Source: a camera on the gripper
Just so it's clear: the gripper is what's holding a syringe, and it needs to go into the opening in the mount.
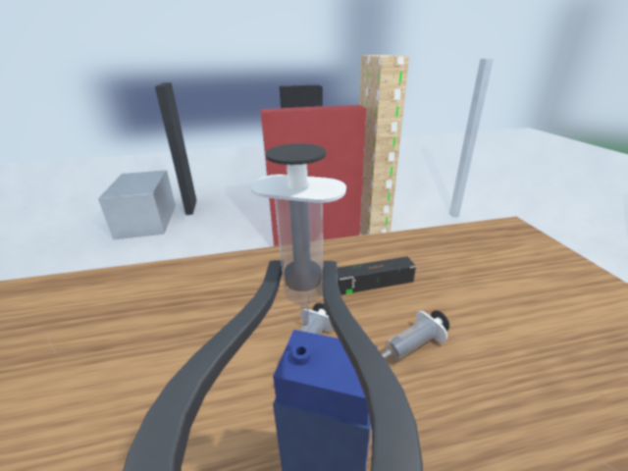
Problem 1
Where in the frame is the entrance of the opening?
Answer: (301, 350)

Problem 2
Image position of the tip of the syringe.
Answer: (305, 322)

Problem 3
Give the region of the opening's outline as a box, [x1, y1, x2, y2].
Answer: [295, 346, 306, 355]

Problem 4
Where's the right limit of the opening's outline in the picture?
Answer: (306, 350)

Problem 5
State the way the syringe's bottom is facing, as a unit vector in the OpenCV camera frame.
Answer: [0.02, 0.87, 0.50]

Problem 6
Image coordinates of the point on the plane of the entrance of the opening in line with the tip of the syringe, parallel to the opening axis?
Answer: (306, 342)

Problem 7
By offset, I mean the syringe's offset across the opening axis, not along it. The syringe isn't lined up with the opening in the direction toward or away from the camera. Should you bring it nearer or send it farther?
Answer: Nearer

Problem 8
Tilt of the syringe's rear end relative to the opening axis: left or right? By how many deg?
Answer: Left, 0.3 degrees

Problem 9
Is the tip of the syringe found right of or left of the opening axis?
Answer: Right

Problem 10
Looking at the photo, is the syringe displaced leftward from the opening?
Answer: No

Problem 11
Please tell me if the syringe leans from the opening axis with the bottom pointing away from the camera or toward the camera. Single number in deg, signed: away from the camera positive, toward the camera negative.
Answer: 0.8
